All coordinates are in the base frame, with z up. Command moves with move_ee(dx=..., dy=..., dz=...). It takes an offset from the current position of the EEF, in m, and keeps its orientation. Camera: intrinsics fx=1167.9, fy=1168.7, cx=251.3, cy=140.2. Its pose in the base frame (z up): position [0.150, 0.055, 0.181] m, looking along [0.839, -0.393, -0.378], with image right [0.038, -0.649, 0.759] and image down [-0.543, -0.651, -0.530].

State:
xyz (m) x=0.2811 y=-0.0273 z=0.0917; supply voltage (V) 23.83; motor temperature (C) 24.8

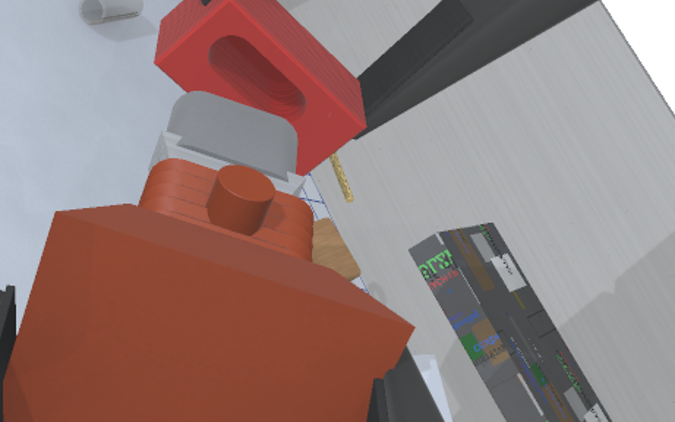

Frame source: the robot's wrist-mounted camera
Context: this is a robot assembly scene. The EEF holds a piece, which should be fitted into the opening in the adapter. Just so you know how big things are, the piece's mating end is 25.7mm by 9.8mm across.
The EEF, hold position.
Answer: move_ee(dx=0.0000, dy=0.0000, dz=0.0000)
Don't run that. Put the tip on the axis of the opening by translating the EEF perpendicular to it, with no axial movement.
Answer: move_ee(dx=0.0001, dy=-0.0035, dz=0.0028)
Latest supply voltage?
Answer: 23.83 V
